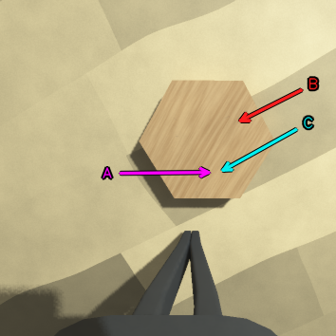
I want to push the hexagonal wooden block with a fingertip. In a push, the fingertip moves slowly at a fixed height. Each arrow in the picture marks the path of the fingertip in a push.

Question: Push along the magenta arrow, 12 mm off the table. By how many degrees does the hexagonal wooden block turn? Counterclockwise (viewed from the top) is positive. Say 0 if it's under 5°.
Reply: 27
